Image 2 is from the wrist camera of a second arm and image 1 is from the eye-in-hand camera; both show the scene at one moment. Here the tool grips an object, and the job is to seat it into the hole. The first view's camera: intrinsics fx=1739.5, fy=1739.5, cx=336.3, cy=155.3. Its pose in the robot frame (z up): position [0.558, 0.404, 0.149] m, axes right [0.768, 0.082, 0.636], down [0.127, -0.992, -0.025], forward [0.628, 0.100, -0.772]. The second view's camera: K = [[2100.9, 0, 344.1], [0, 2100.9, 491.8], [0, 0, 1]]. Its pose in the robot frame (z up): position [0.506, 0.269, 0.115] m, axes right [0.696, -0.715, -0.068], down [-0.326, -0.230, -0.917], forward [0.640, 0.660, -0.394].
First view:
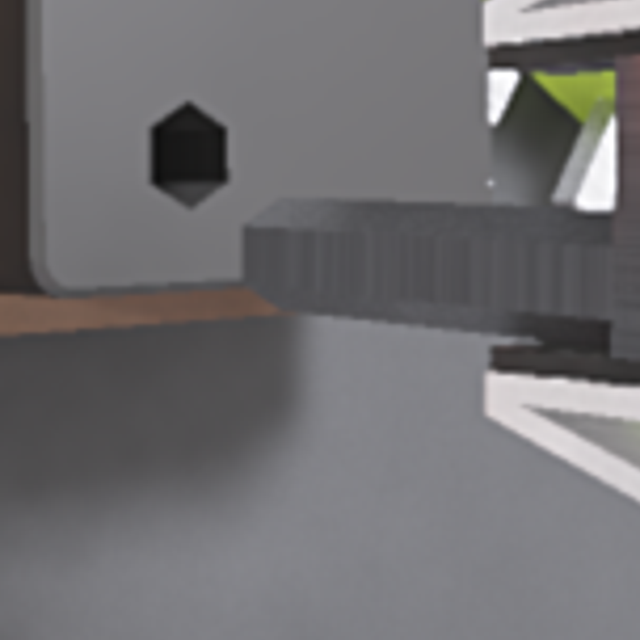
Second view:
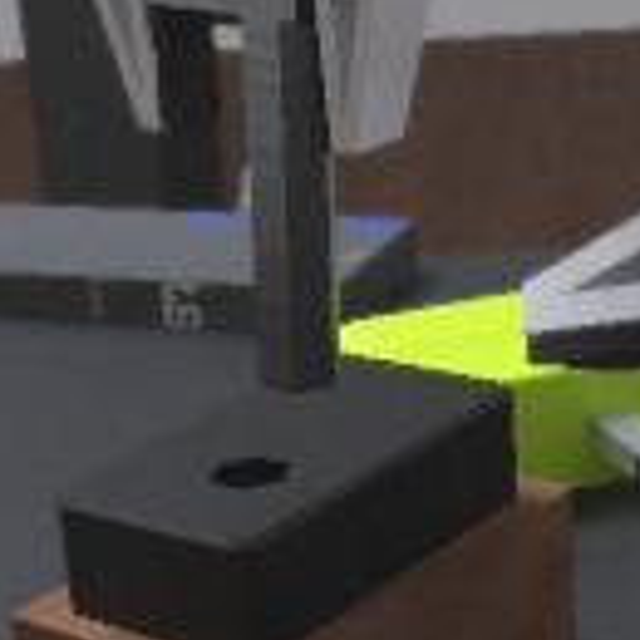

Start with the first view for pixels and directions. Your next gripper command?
Move the object 0.8 cm up in the image. Then guide it straight in.

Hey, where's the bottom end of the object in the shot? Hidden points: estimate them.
[276, 253]

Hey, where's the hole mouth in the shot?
[189, 155]

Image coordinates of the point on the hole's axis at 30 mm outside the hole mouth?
[443, 144]

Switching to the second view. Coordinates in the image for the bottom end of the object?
[300, 380]

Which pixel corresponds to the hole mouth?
[249, 473]

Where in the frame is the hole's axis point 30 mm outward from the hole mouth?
[223, 186]

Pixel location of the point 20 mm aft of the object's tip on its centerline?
[292, 180]

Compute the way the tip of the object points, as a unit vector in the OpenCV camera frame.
[0.03, 0.92, 0.39]

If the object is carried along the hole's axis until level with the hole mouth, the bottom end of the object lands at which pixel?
[309, 487]

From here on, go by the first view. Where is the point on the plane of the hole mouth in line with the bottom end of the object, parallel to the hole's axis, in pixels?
[190, 250]

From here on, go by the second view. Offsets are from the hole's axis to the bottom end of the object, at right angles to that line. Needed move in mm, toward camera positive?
-5 mm
